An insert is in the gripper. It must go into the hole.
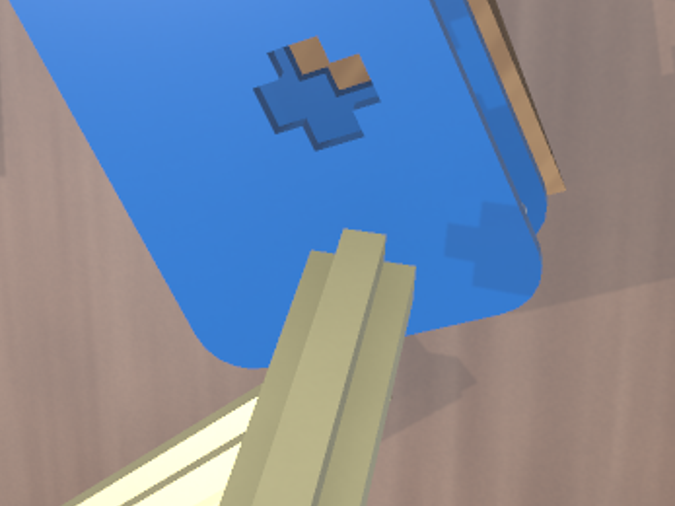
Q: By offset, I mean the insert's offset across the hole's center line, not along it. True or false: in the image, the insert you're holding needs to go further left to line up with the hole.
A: True

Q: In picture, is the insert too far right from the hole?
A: Yes

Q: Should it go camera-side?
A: Yes.

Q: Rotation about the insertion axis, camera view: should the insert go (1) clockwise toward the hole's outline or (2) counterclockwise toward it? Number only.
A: 2
